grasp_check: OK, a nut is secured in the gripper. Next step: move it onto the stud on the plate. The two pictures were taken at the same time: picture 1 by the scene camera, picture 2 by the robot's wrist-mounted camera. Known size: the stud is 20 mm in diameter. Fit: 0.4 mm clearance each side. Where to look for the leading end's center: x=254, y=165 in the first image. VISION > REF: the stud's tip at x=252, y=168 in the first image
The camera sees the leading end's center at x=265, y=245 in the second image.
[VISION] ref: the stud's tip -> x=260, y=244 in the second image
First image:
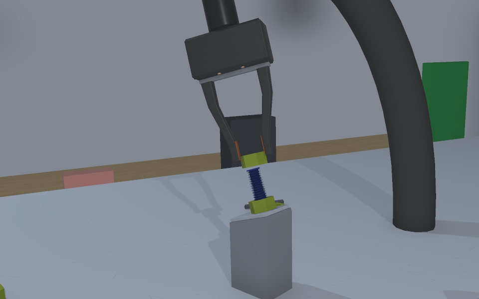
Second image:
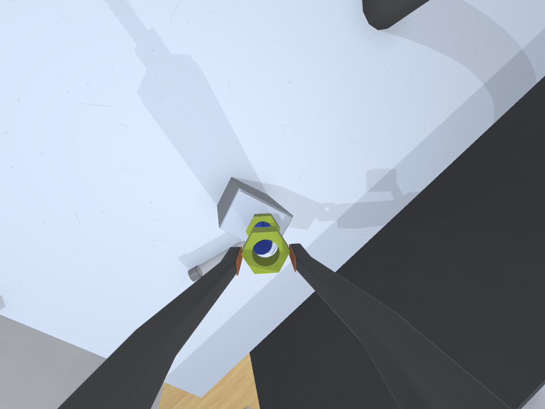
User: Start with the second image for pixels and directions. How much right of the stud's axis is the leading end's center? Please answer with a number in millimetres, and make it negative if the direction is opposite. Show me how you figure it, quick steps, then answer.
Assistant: Leading end at x=265, y=245, stud at x=260, y=244
Gap along the axis ≈ 3.4 mm
Pushed straight on, it lands at x=265, y=244
Its miss has a component of 4.5 px right
Scale that way ≈ 1.17 px/mm
Offset = 4.5 / 1.17 = 3.8 mm
So: +3.8

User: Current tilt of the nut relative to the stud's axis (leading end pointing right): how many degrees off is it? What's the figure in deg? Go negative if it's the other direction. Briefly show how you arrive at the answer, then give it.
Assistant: Leading end at x=265, y=245
10 mm back along its center line: x=265, y=249
If it were straight, that would be at x=265, y=249
The difference has a component of 0.5 px right
At about 1.28 px/mm, that's 0.5 / 1.28 = 0.4 mm
Its tail end leans asin(0.4 / 10) = 2° that way, so its leading end points left
So: -2
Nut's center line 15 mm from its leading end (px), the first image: x=252, y=155
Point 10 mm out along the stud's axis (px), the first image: x=251, y=161
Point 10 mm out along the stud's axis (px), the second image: x=260, y=248
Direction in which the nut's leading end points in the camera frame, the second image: [-0.05, -0.13, 0.99]
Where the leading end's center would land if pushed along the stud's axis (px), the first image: x=255, y=168
